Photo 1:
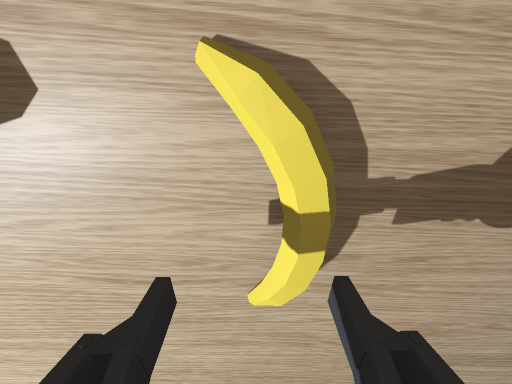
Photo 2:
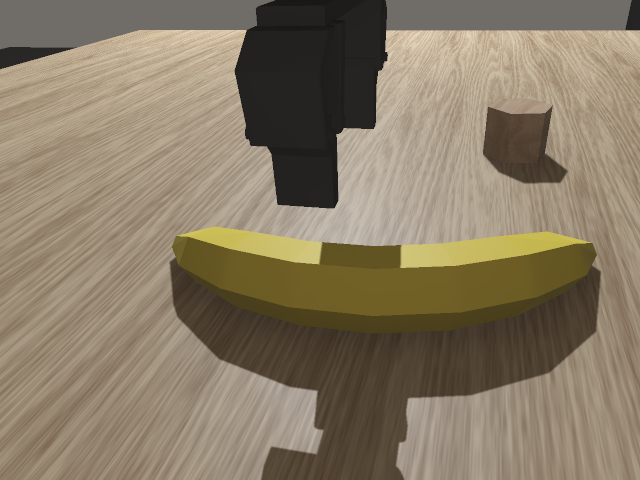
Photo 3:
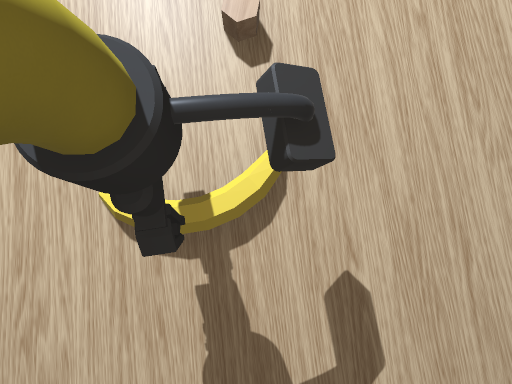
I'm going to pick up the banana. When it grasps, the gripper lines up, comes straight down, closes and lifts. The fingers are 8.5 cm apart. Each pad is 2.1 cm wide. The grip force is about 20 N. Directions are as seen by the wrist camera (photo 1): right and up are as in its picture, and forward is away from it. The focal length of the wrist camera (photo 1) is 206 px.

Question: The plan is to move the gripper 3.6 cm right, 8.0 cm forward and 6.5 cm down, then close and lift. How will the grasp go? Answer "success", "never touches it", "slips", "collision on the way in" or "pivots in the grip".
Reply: never touches it

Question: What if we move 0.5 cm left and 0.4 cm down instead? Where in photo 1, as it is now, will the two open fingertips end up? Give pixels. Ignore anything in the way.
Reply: [165, 298] and [321, 297]

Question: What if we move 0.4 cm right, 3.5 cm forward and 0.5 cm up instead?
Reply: [199, 259] and [318, 258]

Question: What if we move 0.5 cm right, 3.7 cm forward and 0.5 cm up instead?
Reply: [201, 259] and [319, 259]

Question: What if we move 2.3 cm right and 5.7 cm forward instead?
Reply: [230, 257] and [333, 256]
